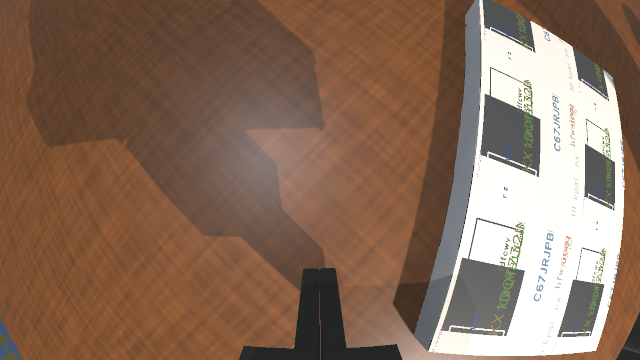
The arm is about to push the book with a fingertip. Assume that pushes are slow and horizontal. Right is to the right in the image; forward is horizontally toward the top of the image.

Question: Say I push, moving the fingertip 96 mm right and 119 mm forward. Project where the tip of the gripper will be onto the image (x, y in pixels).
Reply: [487, 49]

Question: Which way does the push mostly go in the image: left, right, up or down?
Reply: up

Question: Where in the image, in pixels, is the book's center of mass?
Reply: [557, 177]

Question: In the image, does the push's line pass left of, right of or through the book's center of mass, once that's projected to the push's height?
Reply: Left of it

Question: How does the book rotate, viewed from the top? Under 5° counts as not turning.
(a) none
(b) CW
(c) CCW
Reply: b
